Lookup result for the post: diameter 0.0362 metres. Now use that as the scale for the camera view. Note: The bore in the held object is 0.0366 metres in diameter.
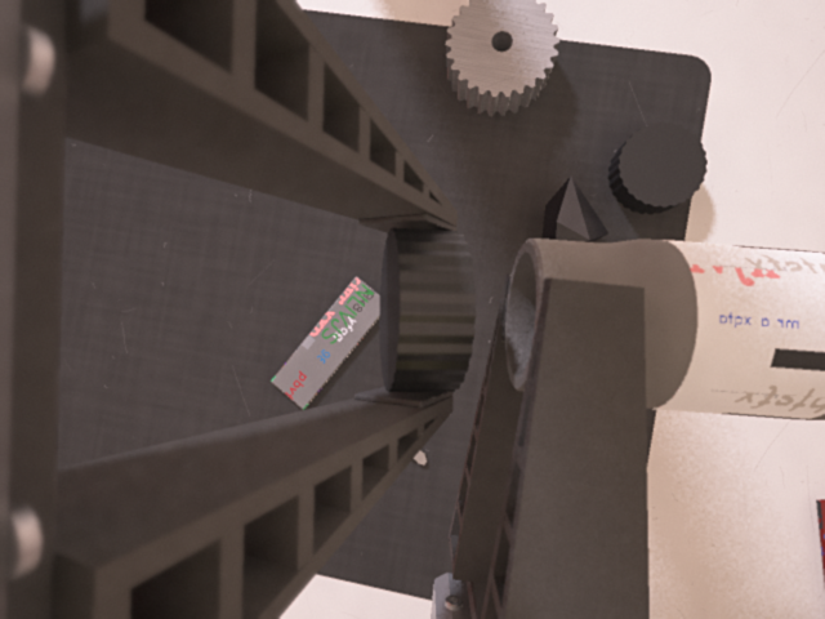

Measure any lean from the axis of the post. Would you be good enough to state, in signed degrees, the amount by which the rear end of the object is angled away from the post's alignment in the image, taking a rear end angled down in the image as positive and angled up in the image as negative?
+3°

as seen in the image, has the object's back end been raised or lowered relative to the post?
it's been lowered.

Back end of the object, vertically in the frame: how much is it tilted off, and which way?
3°, down

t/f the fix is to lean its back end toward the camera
false

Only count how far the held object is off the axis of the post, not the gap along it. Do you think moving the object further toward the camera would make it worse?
No
